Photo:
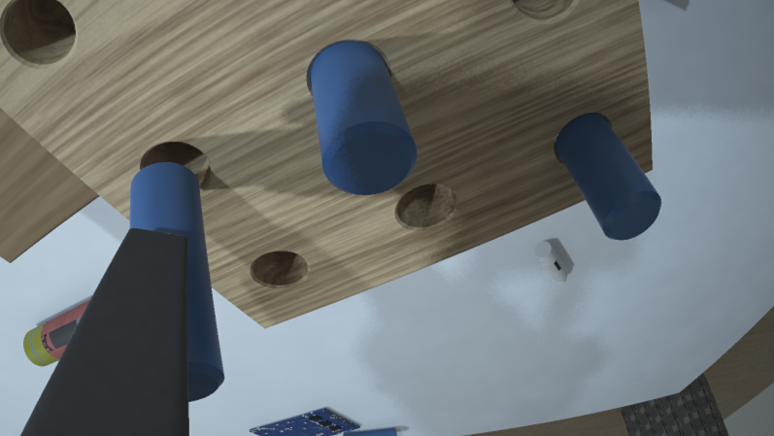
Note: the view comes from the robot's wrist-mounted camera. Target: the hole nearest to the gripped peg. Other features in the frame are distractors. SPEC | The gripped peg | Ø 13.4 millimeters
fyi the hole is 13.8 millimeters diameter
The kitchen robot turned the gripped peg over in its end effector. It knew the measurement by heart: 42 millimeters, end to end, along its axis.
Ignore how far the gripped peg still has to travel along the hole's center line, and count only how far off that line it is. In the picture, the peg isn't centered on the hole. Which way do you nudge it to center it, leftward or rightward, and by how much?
Rightward, 1.8 mm
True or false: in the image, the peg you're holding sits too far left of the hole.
True
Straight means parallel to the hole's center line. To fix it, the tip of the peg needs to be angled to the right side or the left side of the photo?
It needs to be angled to the right side.
